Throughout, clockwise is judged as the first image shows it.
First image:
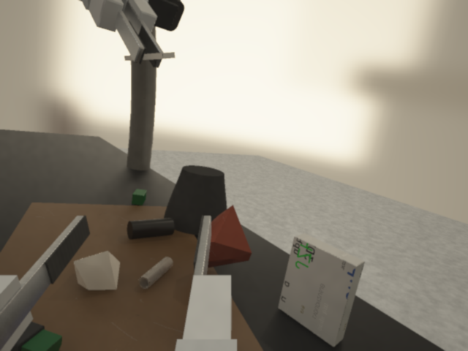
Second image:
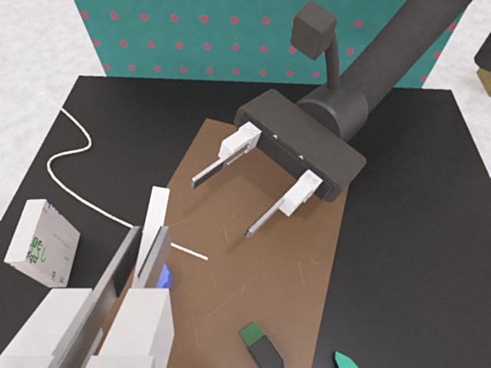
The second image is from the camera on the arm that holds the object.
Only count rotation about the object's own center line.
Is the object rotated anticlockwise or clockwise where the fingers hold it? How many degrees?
anticlockwise, 17 degrees

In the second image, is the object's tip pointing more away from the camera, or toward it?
away

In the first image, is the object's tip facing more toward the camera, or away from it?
toward
